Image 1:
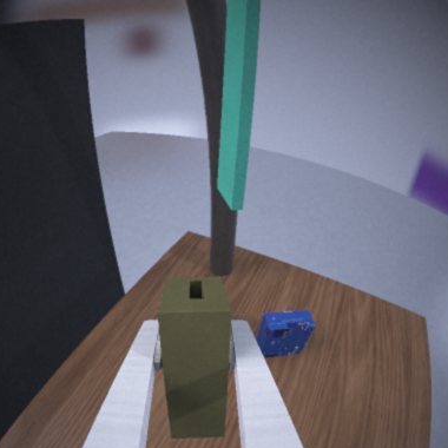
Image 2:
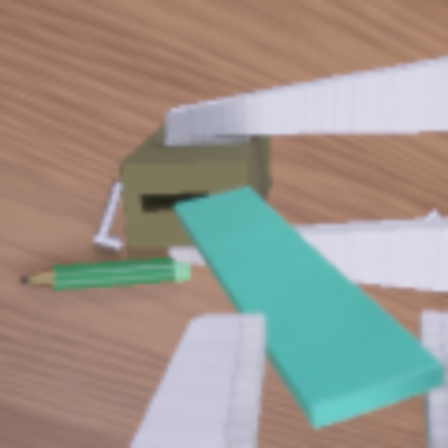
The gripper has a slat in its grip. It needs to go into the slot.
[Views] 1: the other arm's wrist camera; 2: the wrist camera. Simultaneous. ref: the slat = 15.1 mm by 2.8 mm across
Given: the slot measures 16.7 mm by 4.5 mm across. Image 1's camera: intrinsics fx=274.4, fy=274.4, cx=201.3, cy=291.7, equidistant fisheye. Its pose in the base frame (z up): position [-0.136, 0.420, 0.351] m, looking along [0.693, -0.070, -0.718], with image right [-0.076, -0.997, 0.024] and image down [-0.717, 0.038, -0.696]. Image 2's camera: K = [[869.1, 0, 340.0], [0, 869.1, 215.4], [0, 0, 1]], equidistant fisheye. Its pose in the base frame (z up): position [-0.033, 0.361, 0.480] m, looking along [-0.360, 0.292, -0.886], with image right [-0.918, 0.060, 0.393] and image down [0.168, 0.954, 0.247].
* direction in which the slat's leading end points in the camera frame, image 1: [-0.03, 0.74, 0.67]
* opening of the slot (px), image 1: [196, 289]
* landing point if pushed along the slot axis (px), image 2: [233, 165]
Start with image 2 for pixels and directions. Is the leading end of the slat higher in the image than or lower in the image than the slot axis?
higher
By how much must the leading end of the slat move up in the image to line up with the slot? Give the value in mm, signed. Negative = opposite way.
-9.0
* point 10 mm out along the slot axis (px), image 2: [166, 214]
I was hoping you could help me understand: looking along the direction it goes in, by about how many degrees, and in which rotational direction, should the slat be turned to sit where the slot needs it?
8° clockwise
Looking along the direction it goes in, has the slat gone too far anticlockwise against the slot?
Yes
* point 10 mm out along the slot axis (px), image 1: [195, 260]
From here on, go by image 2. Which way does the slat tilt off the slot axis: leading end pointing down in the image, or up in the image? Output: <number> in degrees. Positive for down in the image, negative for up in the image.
2
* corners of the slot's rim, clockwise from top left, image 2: [140, 194], [209, 192], [210, 211], [141, 212]
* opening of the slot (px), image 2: [175, 202]
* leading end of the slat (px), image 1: [228, 198]
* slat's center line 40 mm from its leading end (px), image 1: [240, 42]
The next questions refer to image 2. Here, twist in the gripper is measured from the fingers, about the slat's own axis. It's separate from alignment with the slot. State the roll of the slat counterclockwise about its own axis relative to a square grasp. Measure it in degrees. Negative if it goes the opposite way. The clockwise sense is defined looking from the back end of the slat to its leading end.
8
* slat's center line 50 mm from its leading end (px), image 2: [281, 282]
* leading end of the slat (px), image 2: [212, 202]
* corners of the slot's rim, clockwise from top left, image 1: [189, 280], [201, 280], [203, 298], [189, 298]
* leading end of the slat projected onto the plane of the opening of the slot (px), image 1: [226, 306]
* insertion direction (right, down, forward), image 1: [0.01, 0.93, 0.37]
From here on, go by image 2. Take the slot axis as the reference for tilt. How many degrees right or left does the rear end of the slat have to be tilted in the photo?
20° left.
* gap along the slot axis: 30.7 mm
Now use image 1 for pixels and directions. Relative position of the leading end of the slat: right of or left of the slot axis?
right
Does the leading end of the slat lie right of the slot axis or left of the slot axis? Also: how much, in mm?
right, 9.7 mm
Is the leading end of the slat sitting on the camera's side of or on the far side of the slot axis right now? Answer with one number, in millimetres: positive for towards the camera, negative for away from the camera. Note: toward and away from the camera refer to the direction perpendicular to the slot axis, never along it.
13.8
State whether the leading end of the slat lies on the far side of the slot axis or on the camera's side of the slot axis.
camera's side
